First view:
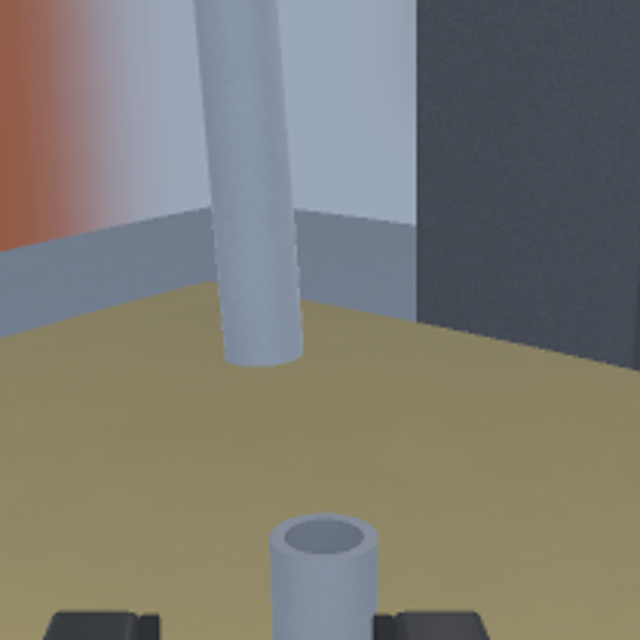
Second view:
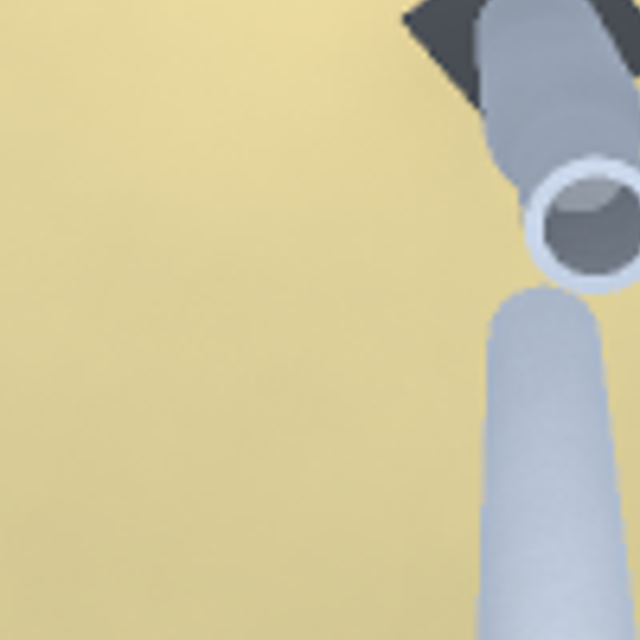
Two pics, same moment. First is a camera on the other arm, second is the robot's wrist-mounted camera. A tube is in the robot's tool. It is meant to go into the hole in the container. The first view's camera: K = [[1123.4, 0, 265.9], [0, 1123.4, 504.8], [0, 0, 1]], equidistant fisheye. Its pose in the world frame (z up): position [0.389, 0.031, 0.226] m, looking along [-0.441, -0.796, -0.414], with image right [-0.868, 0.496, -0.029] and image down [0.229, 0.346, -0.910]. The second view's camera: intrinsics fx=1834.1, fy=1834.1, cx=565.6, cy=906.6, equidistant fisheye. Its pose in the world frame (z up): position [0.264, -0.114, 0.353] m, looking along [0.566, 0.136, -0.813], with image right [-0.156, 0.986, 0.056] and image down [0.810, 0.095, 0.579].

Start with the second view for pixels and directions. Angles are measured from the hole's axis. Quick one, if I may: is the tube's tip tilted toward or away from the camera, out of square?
Toward
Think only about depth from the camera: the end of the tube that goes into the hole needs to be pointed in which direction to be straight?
Away from the camera
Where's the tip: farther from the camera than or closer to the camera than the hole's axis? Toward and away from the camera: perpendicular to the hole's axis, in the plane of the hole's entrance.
Farther
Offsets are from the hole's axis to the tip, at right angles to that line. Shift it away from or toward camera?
Toward
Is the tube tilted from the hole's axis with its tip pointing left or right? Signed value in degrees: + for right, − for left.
+2
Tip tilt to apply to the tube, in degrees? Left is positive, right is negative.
+2°
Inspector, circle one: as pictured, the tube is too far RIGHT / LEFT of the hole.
Left
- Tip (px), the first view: (264, 354)
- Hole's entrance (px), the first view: (324, 536)
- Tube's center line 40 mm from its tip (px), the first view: (240, 61)
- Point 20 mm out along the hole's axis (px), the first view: (322, 405)
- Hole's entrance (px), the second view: (596, 226)
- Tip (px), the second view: (543, 338)
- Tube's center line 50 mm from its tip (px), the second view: (553, 569)
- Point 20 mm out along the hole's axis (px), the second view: (610, 275)
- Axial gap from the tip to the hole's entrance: 0.027 m
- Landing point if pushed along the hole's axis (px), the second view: (532, 266)
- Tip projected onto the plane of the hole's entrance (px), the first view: (269, 529)
